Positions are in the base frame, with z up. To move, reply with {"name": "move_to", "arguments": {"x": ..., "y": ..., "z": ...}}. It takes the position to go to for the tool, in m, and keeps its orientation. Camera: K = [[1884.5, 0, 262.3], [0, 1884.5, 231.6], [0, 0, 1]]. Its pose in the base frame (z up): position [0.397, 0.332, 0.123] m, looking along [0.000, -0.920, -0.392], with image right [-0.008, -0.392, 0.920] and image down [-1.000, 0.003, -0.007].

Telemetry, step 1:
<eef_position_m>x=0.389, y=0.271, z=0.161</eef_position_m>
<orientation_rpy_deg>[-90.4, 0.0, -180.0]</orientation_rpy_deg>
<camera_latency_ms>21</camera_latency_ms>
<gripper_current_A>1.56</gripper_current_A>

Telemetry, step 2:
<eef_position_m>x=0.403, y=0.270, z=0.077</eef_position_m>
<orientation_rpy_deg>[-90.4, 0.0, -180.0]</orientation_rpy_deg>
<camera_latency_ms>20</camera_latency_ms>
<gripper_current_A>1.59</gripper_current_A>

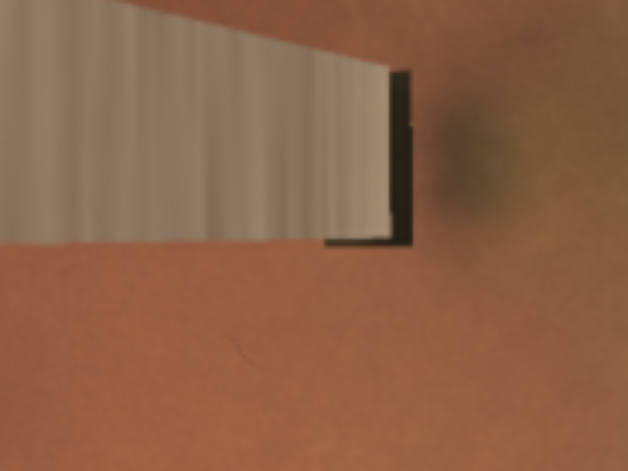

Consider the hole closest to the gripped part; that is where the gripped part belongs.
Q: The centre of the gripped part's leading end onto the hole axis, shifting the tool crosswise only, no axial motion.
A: {"name": "move_to", "arguments": {"x": 0.403, "y": 0.270, "z": 0.074}}
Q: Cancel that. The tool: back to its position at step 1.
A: {"name": "move_to", "arguments": {"x": 0.389, "y": 0.271, "z": 0.161}}
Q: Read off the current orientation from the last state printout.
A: [-90.4, 0.0, -180.0]
